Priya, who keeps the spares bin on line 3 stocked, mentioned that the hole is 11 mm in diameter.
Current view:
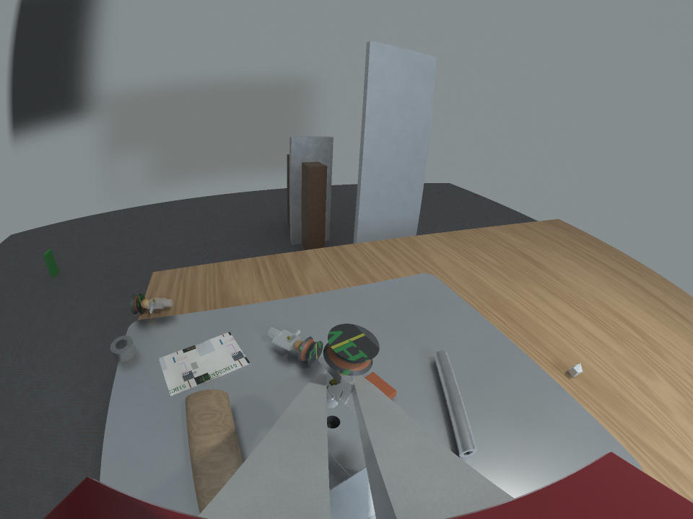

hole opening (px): (332,422)
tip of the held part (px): (330,401)
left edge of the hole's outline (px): (324,421)
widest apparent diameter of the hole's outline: 16 px
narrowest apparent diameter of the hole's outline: 13 px
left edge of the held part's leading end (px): (322,400)
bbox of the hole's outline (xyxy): [324, 415, 340, 428]
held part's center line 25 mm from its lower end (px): (339,378)
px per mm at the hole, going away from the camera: 1.2
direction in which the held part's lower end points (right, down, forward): [-0.25, 0.86, 0.44]
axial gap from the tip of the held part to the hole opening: 28.8 mm
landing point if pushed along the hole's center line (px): (329,423)
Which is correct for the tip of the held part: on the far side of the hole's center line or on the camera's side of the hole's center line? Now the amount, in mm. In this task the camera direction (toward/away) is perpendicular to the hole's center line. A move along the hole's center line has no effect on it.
1.7 mm to the camera's side
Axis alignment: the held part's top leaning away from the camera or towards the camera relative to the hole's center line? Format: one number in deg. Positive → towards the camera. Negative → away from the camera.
-0.3
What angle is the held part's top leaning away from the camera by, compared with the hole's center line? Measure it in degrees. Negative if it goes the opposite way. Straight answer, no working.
0.3
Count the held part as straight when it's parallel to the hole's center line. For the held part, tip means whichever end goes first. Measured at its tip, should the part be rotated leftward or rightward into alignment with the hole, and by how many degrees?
Rightward, 11.2°
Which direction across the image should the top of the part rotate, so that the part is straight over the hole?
Left
